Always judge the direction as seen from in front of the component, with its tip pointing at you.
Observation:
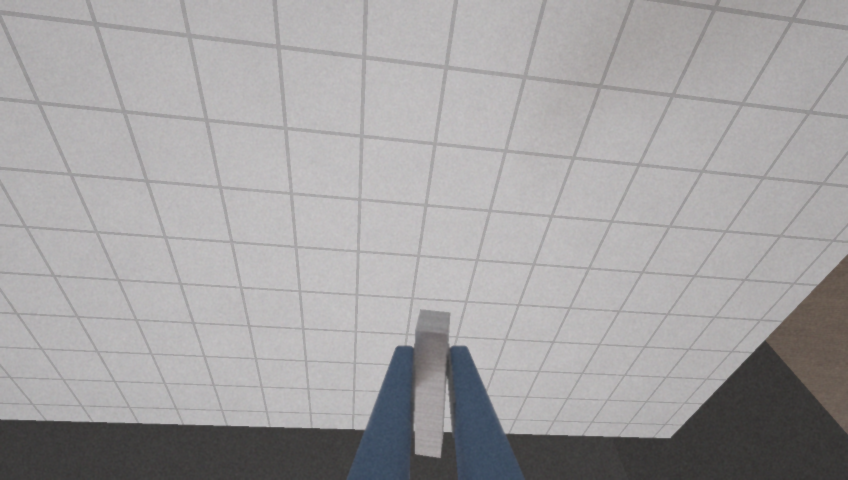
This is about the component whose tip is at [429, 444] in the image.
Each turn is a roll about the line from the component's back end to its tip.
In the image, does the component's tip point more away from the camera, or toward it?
Away
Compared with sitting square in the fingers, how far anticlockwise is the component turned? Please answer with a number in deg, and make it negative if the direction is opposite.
8
